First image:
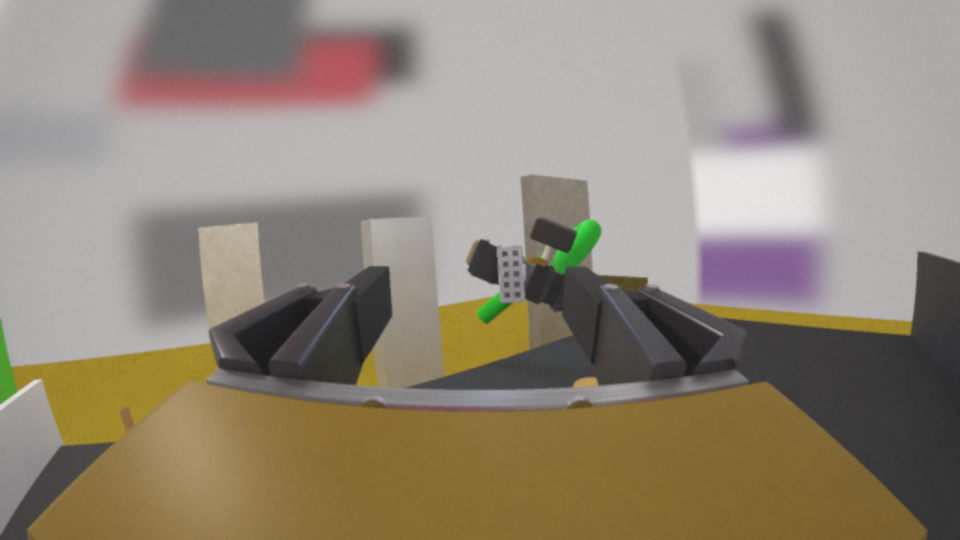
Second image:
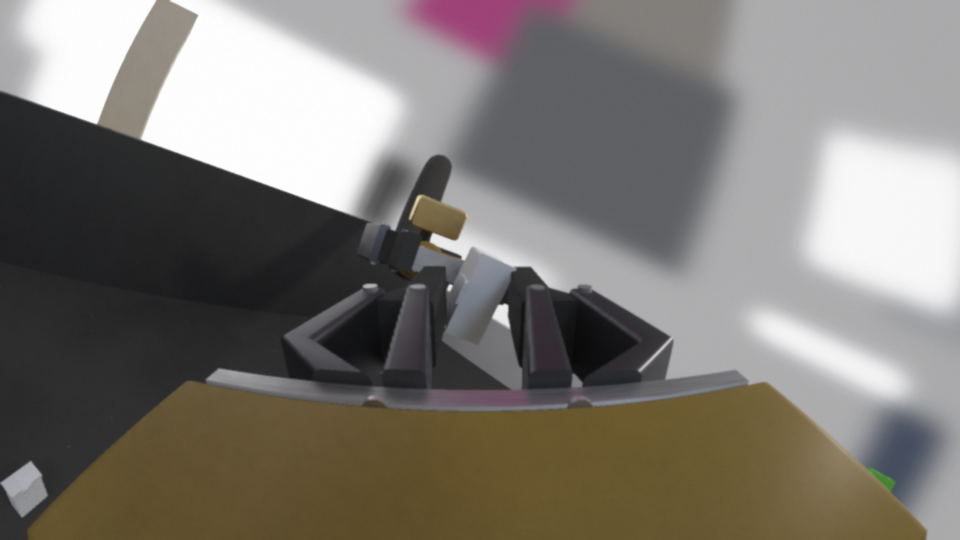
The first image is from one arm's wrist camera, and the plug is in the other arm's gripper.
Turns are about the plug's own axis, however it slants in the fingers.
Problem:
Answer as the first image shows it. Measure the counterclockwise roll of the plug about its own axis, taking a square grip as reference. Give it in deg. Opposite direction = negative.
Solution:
26

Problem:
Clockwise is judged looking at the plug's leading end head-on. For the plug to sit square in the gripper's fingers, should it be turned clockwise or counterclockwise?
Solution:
Clockwise
